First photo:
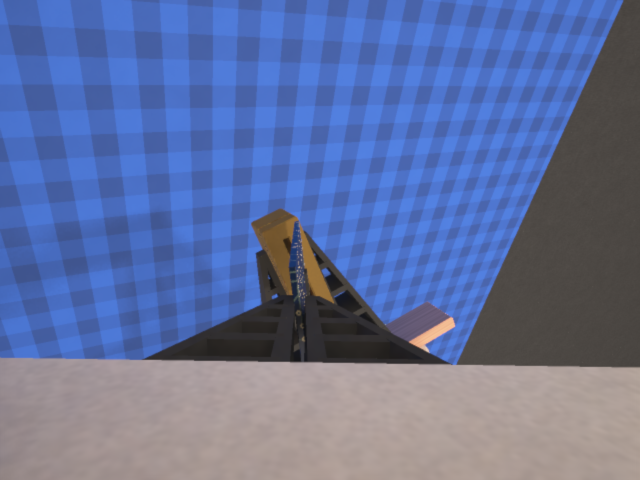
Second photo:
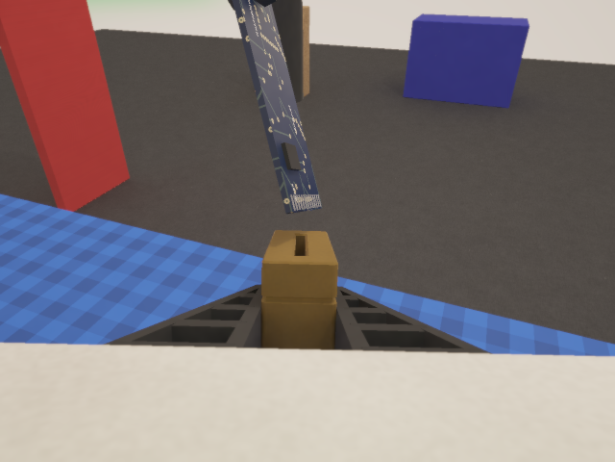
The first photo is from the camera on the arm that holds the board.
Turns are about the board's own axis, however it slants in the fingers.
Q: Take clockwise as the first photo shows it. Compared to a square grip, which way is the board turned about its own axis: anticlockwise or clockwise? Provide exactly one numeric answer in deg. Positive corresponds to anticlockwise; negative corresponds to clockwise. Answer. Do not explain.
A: 8

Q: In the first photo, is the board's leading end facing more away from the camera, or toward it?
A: away
